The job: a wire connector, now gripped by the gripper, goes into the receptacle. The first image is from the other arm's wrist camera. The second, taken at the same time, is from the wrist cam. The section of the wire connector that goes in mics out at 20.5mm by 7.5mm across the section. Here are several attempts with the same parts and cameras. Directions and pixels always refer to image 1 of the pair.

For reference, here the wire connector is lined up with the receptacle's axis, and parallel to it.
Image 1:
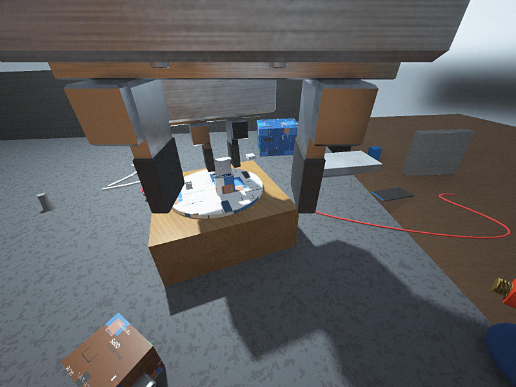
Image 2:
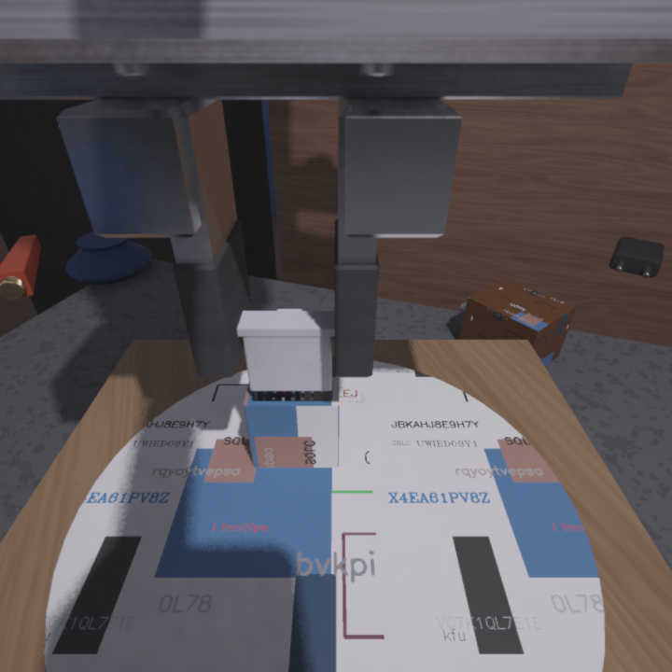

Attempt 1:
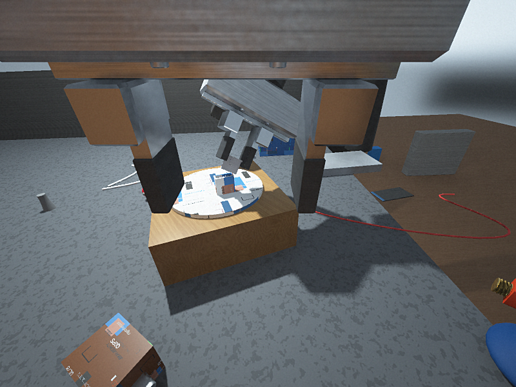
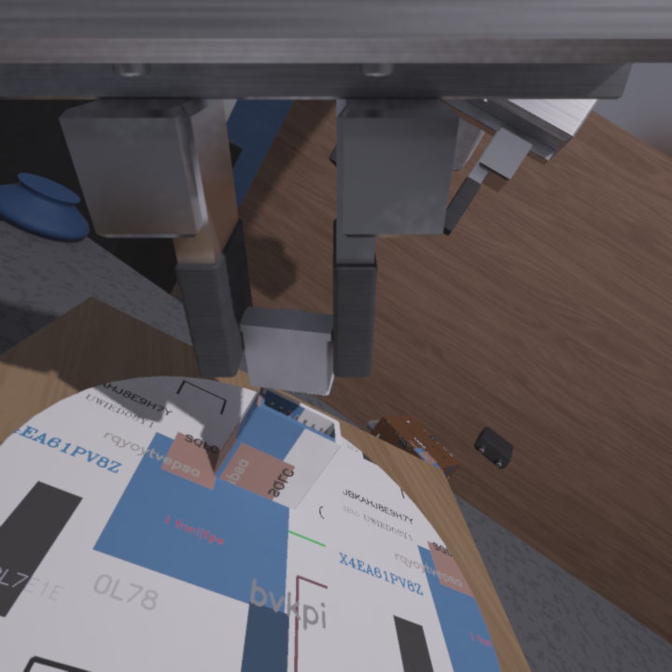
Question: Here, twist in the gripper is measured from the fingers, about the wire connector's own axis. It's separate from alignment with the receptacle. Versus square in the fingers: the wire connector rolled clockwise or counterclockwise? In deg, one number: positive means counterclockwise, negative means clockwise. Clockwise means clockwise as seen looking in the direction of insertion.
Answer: -10
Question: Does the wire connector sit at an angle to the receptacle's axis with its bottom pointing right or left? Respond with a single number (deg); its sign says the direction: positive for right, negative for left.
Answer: -28
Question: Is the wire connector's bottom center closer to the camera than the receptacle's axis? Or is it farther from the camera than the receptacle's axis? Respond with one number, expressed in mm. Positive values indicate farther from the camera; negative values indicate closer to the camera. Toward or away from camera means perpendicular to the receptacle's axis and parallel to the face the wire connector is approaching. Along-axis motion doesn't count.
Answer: -2
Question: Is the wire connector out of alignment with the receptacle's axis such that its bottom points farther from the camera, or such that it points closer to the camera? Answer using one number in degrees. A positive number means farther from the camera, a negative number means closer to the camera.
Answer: -21
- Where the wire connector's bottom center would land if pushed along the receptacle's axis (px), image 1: [228, 175]
